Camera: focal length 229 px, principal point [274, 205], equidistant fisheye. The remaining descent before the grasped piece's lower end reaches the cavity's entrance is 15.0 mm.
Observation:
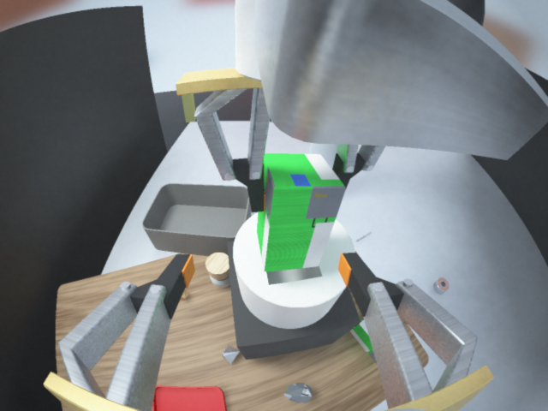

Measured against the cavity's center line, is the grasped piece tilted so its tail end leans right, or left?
right
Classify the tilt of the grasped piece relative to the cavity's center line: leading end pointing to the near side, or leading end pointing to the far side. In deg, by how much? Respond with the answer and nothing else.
8° to the near side
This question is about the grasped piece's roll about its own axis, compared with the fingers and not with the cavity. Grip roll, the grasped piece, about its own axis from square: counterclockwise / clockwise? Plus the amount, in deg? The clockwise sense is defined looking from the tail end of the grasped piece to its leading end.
0°
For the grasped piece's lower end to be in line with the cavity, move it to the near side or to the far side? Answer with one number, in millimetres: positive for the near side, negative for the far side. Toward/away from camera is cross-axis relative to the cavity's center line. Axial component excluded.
-1.5
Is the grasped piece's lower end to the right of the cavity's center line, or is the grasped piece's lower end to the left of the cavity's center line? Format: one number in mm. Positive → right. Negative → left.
-5.1
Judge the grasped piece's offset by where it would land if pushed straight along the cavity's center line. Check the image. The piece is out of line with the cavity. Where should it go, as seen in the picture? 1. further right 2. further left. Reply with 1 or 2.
1
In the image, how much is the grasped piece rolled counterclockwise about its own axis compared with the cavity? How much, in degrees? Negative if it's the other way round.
0
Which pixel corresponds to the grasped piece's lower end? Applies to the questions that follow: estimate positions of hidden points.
[285, 249]
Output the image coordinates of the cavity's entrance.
[290, 258]
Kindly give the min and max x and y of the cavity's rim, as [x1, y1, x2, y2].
[260, 234, 322, 285]
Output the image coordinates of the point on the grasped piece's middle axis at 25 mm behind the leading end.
[290, 227]
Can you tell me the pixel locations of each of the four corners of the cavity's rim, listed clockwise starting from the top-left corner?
[260, 240], [308, 234], [322, 276], [268, 285]
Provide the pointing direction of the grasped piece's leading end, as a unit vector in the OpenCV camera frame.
[-0.10, 0.79, 0.61]
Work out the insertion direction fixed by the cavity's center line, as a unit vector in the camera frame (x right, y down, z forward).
[-0.04, 0.71, 0.71]
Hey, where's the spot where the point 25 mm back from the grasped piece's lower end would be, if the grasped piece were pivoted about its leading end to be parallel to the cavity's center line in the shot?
[288, 230]
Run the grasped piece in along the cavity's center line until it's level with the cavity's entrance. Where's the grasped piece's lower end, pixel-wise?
[284, 258]
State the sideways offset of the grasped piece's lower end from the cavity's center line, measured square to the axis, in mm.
5.3
